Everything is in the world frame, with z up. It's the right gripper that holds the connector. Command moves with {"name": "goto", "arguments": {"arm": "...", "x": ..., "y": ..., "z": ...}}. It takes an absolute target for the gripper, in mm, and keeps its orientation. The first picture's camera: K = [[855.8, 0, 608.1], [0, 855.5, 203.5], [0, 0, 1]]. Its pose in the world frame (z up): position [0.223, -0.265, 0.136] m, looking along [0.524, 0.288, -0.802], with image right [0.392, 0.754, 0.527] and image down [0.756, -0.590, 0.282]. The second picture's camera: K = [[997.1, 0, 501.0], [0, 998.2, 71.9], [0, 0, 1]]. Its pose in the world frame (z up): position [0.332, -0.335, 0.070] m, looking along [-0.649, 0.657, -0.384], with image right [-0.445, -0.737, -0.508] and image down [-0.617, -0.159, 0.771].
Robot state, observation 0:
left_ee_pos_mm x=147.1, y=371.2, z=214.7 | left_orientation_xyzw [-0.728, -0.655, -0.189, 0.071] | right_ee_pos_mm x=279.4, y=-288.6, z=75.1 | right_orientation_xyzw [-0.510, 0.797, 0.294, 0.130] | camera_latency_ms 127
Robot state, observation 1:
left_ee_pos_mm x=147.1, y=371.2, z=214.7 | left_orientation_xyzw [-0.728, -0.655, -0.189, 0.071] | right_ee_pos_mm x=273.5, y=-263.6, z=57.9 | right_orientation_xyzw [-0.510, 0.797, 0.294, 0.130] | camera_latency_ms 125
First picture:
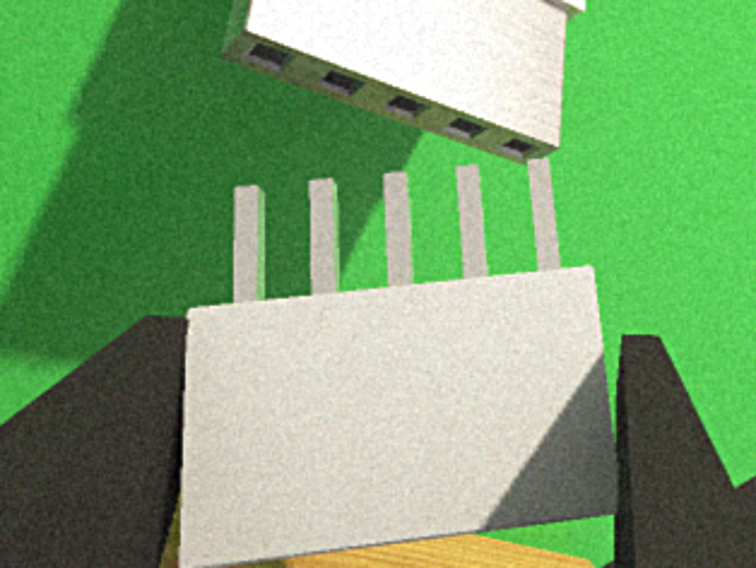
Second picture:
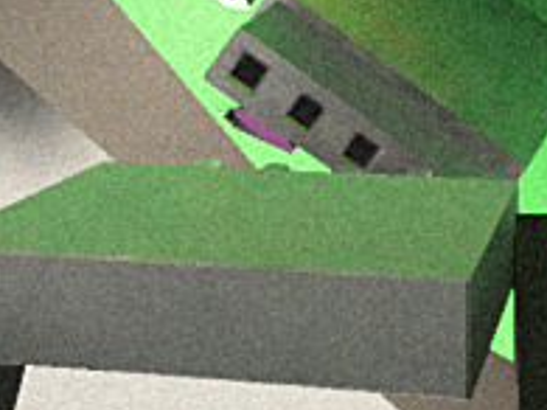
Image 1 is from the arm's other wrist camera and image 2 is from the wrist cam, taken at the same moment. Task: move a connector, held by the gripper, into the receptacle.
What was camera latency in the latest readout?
125 ms
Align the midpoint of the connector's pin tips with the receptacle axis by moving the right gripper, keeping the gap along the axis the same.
{"name": "goto", "arguments": {"arm": "right", "x": 273.5, "y": -263.6, "z": 57.9}}
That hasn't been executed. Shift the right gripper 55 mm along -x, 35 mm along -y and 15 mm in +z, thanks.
{"name": "goto", "arguments": {"arm": "right", "x": 218.5, "y": -298.6, "z": 72.9}}
